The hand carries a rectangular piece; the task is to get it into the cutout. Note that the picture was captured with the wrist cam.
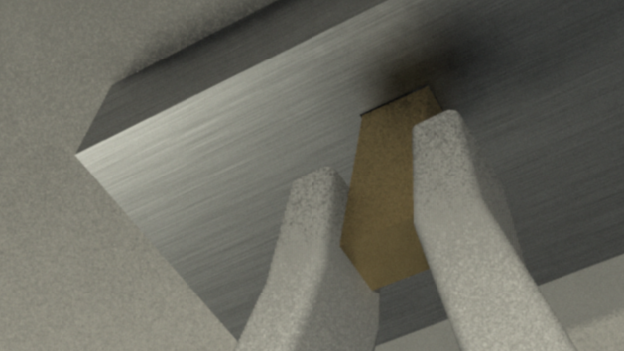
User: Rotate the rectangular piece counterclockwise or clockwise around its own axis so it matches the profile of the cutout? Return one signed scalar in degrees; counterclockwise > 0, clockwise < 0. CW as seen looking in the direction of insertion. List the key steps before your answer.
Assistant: Across its leading end, its midline runs from (375, 135) to (440, 107)
Matched to the cutout, that would run from (375, 135) to (440, 107)
So it's rolled about 0°
So: 0

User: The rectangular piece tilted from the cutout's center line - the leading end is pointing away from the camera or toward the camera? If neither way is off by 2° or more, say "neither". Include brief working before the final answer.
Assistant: If it were straight, the rectangular piece would be seen about 32° from end-on
It's seen about 32° from end-on
Its back end leans 32 - 32 = 0°
So: neither

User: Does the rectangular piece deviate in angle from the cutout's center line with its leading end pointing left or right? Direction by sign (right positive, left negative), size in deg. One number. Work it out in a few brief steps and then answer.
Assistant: Leading end at (407, 122)
30 mm back along its center line: (395, 237)
If it were straight, that would be at (402, 238)
The difference has a component of 6.6 px left
At about 7.32 px/mm, that's 6.6 / 7.32 = 0.9 mm
Its back end leans asin(0.9 / 30) = 2° that way, so its leading end points right
So: +2

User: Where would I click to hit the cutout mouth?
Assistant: (406, 120)

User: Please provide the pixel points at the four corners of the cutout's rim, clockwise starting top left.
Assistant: (359, 114), (427, 83), (454, 126), (387, 156)

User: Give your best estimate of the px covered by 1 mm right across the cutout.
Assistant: 6.2

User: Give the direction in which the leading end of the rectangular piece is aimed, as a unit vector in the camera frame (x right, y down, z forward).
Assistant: [0.07, -0.57, 0.82]

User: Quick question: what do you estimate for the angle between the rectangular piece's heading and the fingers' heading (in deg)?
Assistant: 3°

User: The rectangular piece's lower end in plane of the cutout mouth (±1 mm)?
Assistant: Yes

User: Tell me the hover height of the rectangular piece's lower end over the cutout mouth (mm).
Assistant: 0.4 mm

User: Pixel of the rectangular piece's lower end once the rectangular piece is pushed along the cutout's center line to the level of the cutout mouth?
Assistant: (407, 120)

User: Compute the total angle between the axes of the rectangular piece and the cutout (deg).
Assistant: 2°
